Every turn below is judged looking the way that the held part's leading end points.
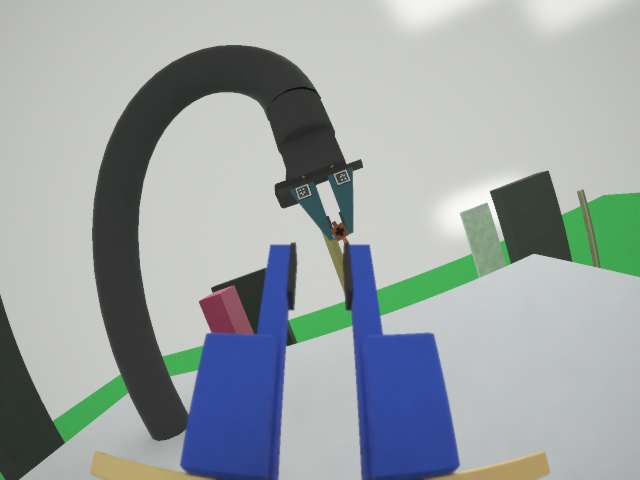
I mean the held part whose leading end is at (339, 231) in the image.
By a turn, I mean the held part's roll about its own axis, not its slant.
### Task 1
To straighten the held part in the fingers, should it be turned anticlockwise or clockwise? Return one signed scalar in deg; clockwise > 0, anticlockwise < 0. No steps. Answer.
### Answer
-13
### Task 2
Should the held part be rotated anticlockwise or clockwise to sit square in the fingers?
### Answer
Anticlockwise
